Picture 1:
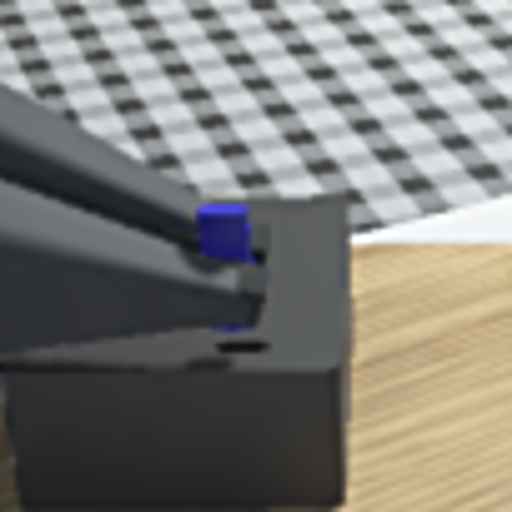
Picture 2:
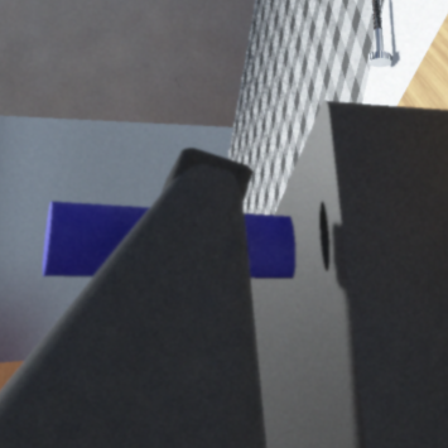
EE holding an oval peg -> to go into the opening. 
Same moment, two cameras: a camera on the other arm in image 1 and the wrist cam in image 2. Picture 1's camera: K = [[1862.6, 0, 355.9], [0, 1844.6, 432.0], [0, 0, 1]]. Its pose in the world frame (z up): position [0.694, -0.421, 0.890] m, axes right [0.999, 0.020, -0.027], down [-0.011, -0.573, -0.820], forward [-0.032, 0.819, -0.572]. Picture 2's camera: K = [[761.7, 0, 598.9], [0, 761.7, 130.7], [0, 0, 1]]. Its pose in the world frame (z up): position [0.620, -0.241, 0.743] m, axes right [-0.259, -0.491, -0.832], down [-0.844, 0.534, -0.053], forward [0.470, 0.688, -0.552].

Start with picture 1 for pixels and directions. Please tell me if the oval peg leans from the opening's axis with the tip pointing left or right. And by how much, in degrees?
0°
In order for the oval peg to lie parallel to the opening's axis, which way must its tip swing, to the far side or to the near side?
Near side
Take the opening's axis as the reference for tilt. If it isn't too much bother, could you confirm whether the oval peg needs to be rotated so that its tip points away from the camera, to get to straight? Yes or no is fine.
No
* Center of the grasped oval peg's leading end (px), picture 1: [232, 326]
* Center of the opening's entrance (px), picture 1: [242, 346]
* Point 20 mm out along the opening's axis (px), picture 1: [234, 246]
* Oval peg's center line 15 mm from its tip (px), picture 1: [226, 257]
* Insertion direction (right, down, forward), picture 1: [0.03, 0.82, 0.57]
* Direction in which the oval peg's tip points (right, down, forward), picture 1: [0.02, 0.73, 0.68]
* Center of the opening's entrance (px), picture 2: [324, 235]
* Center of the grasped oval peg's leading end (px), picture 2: [290, 246]
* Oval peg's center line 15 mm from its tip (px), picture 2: [156, 241]
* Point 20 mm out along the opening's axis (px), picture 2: [145, 239]
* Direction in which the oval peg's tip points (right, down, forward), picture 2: [0.76, 0.13, 0.64]
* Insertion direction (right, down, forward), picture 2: [0.83, 0.05, 0.55]
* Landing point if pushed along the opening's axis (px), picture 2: [325, 245]
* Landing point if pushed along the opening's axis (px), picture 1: [234, 346]
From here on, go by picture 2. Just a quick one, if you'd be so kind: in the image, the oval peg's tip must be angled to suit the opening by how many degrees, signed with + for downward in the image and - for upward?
-4°
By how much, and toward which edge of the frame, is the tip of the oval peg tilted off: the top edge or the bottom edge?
4° toward the bottom edge
